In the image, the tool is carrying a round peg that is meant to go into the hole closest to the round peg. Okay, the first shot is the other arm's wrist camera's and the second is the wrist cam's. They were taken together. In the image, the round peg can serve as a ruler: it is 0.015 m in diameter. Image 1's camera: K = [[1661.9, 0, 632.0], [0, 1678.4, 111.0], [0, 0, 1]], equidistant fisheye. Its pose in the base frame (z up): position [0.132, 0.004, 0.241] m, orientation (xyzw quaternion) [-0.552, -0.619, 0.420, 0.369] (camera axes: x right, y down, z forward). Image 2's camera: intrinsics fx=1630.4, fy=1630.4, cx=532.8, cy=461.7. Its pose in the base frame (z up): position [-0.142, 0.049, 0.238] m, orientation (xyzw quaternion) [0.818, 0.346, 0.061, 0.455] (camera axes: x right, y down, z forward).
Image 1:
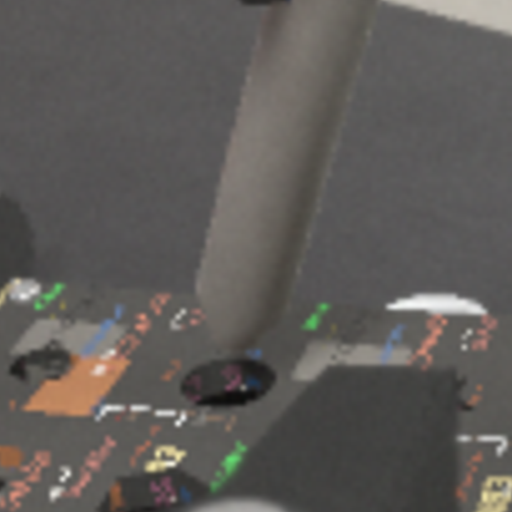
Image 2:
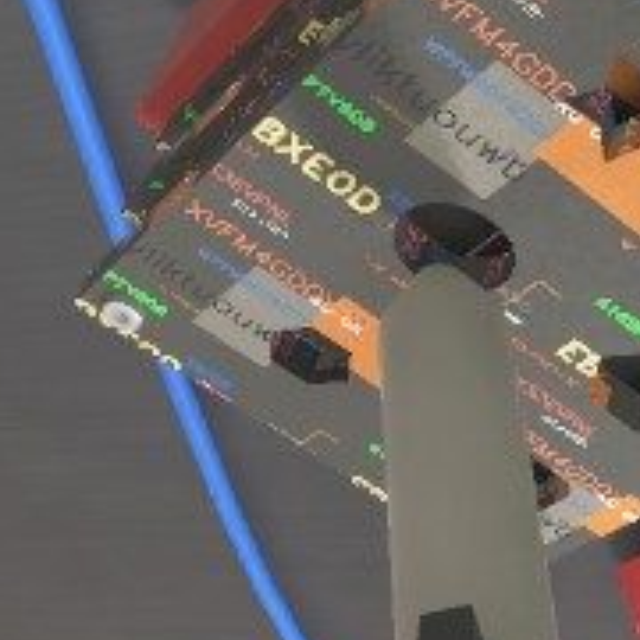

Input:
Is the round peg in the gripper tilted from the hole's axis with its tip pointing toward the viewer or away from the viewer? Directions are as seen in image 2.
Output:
away
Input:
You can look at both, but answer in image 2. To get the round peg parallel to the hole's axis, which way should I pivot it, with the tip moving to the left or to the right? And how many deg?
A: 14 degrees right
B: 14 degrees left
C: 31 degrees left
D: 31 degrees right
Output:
A
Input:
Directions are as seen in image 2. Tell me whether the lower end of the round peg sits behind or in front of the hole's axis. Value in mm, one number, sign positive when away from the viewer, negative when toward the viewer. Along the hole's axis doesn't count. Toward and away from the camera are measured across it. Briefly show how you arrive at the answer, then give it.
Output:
Image 2: tip at [439, 288], hole at [453, 249]
Image 1: tip at [232, 336], hole at [228, 382]
Let g be the gap along the axis, d the offset away from image 2's camera, and s the offset to the right in image 2
s ≈ -0.1 mm
In image 2 it looks 4.8 mm out along the axis: 0.75 g + 0.66 d = 4.8
In image 1 it looks 1.6 mm across the axis (right is positive): -1.0 d + 0.02 s = 1.6
Solving: g = 7.8 mm, d = -1.6 mm
Answer: -1.6
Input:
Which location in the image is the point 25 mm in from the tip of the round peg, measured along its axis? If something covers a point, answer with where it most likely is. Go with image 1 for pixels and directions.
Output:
[264, 213]
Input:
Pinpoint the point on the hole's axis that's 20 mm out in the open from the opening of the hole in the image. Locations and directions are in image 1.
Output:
[213, 269]
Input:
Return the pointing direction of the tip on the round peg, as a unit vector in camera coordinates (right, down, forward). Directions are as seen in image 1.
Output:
[-0.33, 0.80, 0.49]
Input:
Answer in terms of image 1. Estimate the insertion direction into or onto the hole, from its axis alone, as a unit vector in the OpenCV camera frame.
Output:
[0.01, 0.93, 0.37]
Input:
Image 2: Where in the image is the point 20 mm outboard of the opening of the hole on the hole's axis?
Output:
[410, 374]
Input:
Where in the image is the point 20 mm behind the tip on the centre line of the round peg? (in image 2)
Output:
[450, 396]
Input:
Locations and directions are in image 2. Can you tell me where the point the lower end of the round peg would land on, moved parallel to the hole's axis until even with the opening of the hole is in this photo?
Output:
[455, 240]
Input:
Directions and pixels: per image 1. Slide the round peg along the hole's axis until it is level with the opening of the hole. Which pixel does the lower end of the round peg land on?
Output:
[238, 380]
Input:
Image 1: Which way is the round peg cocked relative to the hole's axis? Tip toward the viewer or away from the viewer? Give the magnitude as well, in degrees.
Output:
15 degrees away
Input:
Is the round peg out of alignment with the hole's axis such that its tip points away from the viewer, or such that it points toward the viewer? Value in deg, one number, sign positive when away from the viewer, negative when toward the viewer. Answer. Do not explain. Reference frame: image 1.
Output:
15
